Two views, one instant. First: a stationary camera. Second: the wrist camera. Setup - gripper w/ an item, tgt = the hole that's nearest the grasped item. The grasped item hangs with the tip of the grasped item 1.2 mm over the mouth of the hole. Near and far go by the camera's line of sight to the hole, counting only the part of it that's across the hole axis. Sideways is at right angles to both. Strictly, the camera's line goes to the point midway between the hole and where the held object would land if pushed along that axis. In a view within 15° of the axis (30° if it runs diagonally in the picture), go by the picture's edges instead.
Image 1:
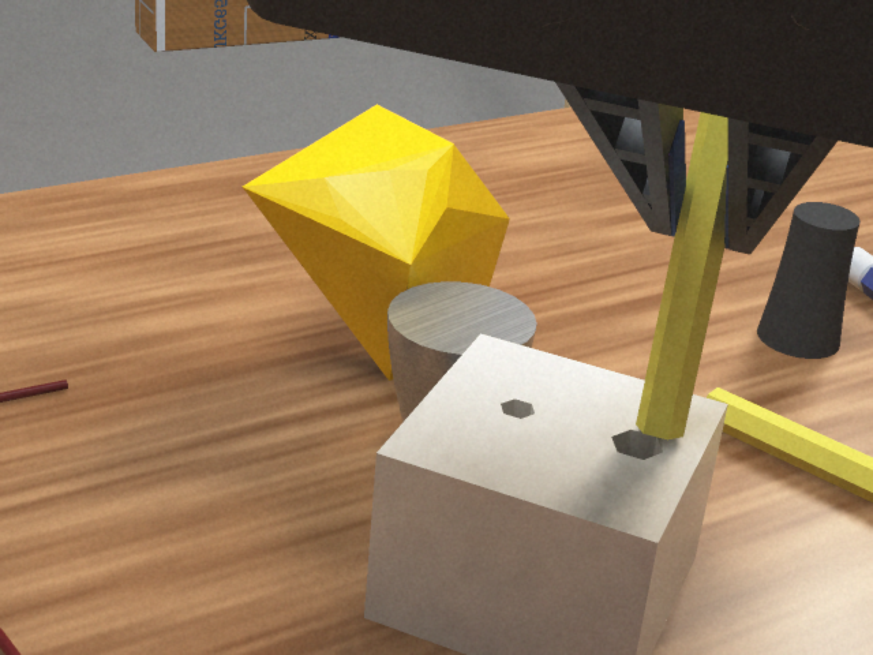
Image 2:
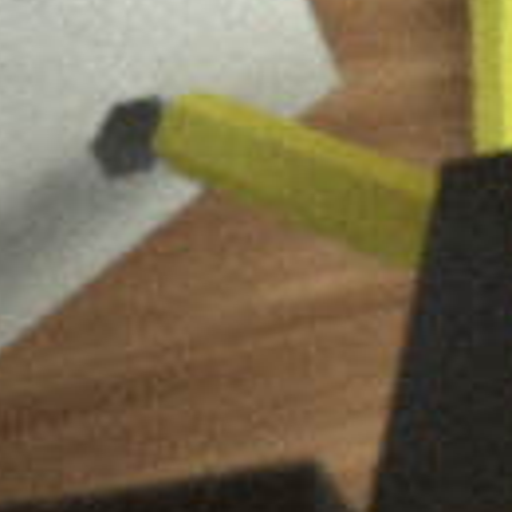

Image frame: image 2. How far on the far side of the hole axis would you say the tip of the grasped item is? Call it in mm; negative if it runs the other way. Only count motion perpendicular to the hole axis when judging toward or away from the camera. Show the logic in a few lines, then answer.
Image 2: tip at [186, 131], hole at [132, 137]
Image 1: tip at [659, 430], hole at [637, 444]
Let g be the gap along the axis, d the offset away from image 2's camera, and s the offset downward in image 2
s ≈ -4.3 mm
In image 2 it looks 3.8 mm out along the axis: 0.65 g + 0.76 d + 0.01 s = 3.8
In image 1 it looks 3.8 mm across the axis (right is positive): 1.0 d + 0.07 s = 3.8
Solving: g = 1.1 mm, d = 4.1 mm
=> 4.1
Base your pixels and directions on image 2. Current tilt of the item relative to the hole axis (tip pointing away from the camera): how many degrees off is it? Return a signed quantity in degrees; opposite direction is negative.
-2
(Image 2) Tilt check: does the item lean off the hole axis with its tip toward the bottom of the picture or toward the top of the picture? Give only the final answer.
down
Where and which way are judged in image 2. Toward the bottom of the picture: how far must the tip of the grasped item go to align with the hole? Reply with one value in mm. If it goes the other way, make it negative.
4.3
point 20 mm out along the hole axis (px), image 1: [653, 355]
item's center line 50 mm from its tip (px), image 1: [712, 180]
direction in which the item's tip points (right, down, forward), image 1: [-0.16, 0.95, 0.27]
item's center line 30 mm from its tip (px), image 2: [398, 214]
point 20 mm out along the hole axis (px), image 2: [233, 227]
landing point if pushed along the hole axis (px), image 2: [180, 126]
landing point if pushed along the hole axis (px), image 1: [658, 435]
